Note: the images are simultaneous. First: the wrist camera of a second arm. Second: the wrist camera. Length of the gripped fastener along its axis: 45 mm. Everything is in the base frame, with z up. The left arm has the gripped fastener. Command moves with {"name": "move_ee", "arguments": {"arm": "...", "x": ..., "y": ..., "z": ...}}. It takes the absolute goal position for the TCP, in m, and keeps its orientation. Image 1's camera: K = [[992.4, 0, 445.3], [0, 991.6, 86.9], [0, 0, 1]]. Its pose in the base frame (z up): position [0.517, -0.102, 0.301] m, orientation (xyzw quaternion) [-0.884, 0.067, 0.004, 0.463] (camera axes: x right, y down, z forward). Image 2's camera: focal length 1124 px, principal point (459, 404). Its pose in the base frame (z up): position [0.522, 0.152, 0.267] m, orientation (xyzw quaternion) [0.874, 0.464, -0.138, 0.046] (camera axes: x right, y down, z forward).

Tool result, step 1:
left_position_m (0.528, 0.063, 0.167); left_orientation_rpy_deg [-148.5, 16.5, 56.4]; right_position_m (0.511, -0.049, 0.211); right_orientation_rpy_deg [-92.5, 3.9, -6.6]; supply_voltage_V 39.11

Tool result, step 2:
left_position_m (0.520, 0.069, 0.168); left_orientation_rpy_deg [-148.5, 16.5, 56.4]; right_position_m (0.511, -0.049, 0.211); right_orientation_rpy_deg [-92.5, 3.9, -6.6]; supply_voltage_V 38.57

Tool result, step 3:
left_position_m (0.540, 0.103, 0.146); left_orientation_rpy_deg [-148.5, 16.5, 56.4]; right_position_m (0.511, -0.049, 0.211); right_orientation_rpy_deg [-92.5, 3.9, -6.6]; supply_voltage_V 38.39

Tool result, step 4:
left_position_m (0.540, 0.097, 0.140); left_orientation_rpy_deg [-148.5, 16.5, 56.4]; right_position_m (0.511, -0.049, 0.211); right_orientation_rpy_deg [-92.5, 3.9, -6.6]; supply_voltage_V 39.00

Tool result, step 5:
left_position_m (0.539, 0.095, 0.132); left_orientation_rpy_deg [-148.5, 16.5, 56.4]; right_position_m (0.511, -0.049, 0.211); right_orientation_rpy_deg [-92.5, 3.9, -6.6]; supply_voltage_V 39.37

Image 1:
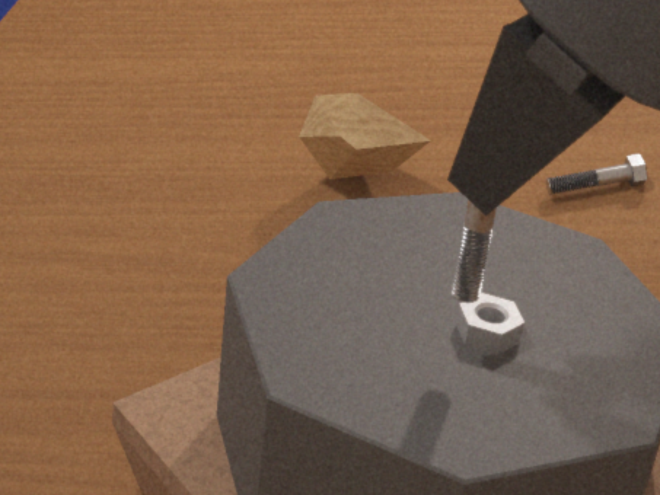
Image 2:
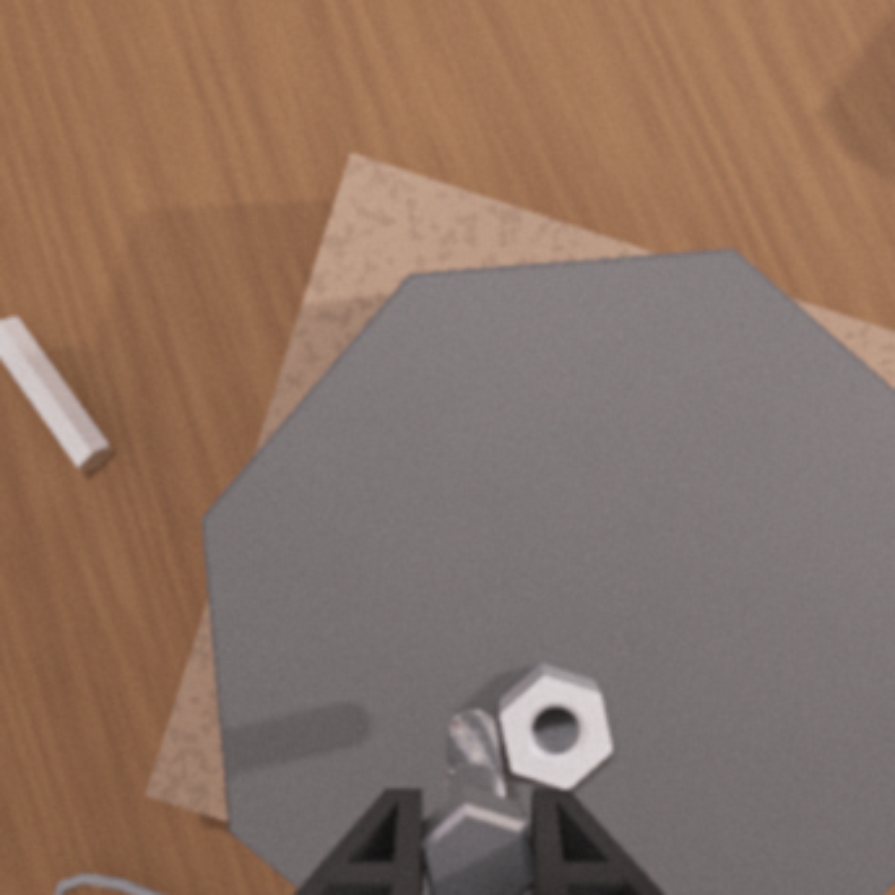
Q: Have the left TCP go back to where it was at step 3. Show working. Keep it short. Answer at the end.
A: Now at (0.539, 0.095, 0.132)
Move by (0.001, 0.008, 0.014)
x: 0.539 + 0.001 = 0.540
y: 0.095 + 0.008 = 0.103
z: 0.132 + 0.014 = 0.146
=> {"name": "move_ee", "arguments": {"arm": "left", "x": 0.540, "y": 0.103, "z": 0.146}}

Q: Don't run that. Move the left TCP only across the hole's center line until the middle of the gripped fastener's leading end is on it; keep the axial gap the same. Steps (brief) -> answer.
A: Now at (0.539, 0.095, 0.132)
Move by (0.011, 0.009, -0.004)
x: 0.539 + 0.011 = 0.550
y: 0.095 + 0.009 = 0.104
z: 0.132 - 0.004 = 0.128
=> {"name": "move_ee", "arguments": {"arm": "left", "x": 0.550, "y": 0.104, "z": 0.128}}
